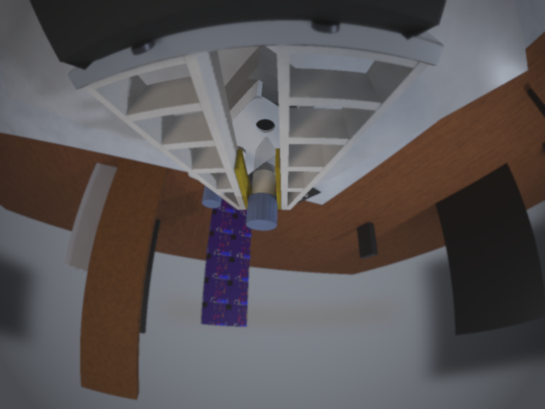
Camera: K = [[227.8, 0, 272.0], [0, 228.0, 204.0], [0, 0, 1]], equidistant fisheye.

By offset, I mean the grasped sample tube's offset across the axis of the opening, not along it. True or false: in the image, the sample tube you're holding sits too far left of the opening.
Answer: False
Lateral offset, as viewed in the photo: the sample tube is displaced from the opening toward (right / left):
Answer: Right
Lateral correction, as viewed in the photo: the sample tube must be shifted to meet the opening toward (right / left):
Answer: Left
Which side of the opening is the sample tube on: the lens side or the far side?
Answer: the lens side
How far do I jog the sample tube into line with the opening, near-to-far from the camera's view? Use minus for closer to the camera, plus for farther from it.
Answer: +1.6 mm
